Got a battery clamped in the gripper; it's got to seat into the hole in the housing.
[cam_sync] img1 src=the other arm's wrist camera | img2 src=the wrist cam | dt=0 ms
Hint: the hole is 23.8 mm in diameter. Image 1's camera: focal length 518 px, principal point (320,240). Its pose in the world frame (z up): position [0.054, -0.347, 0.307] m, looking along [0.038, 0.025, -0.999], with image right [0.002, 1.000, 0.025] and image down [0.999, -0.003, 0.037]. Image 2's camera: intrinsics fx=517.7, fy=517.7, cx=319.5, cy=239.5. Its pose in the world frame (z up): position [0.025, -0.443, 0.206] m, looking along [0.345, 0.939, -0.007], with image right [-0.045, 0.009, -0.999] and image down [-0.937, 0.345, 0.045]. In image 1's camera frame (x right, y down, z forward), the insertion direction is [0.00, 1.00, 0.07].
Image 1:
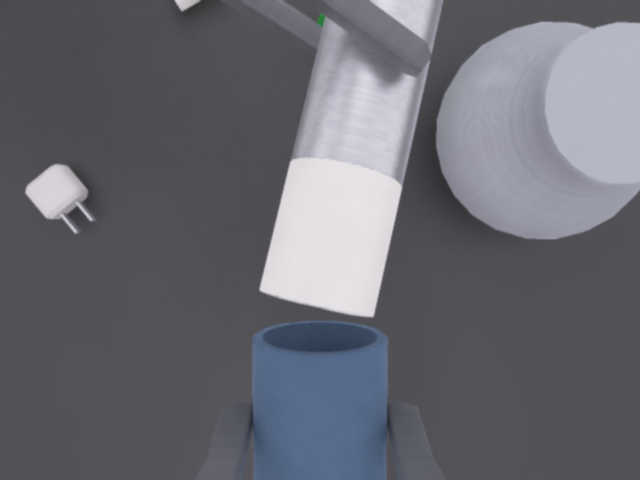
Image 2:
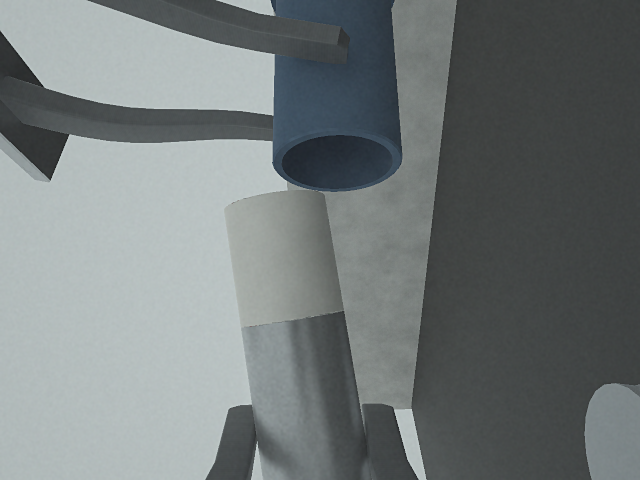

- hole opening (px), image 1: (320,335)
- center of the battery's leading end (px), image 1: (315,304)
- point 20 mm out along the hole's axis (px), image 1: (320,239)
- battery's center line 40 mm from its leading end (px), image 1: (364,95)
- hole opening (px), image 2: (337,164)
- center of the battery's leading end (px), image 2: (274,202)
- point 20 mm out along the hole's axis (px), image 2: (339,252)
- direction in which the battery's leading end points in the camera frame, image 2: [-0.16, -0.98, 0.12]
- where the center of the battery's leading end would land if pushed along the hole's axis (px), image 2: (275,163)
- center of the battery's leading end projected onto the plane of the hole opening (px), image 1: (315,354)
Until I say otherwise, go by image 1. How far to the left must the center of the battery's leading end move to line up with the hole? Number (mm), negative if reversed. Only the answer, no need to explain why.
-0.8
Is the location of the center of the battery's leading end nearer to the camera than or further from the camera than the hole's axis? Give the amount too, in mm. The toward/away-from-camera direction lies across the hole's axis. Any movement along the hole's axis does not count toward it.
nearer, 13.2 mm
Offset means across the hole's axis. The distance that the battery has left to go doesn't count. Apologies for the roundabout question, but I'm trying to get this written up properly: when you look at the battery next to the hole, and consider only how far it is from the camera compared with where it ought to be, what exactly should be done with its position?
Move it farther from the camera
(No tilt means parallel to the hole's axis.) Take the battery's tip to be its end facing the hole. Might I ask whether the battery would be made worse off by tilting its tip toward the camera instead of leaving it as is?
Yes
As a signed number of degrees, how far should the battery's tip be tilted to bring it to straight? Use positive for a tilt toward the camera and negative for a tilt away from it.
-9°
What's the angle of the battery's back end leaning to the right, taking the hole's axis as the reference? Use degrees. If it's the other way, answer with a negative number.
13
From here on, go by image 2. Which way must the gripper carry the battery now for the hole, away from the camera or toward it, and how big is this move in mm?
Away from the camera, 0.6 mm.
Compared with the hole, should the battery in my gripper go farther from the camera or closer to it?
It should go farther from the camera.
